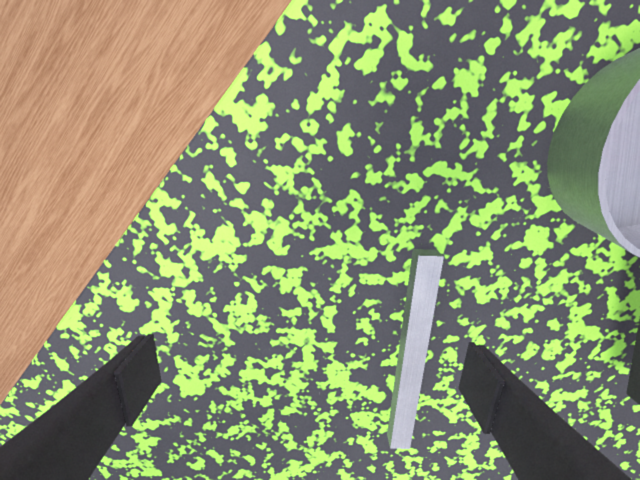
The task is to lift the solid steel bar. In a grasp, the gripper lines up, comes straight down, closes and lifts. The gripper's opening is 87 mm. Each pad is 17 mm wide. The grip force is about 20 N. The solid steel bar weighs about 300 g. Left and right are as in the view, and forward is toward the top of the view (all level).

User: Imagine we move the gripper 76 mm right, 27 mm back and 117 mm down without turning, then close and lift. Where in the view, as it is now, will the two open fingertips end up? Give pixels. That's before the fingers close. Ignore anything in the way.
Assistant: (363, 271) and (489, 275)

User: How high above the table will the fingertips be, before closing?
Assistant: 10 mm

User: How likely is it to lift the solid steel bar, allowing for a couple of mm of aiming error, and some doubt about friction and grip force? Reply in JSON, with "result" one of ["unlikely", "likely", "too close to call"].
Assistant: {"result": "too close to call"}

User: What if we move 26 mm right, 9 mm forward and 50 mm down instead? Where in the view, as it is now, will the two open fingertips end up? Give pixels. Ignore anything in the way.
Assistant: (273, 261) and (472, 267)

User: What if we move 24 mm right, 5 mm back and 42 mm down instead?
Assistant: (268, 297) and (472, 303)

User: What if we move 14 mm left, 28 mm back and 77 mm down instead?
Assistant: (212, 304) and (368, 308)

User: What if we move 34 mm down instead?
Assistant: (202, 298) and (423, 304)

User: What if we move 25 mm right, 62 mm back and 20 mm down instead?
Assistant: (270, 446) and (478, 451)

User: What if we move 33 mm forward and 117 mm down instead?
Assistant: (245, 183) and (384, 188)
